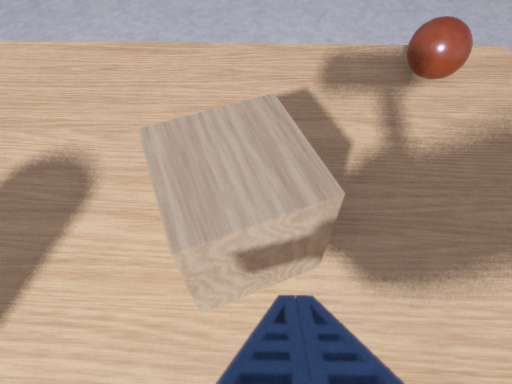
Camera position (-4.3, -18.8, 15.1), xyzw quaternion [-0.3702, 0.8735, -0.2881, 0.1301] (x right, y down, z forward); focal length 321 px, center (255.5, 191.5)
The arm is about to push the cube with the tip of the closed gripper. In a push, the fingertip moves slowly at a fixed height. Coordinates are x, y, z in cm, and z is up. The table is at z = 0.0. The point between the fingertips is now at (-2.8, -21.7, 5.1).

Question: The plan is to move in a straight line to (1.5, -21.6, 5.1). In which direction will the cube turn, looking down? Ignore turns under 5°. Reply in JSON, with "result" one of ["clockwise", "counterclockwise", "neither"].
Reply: {"result": "clockwise"}
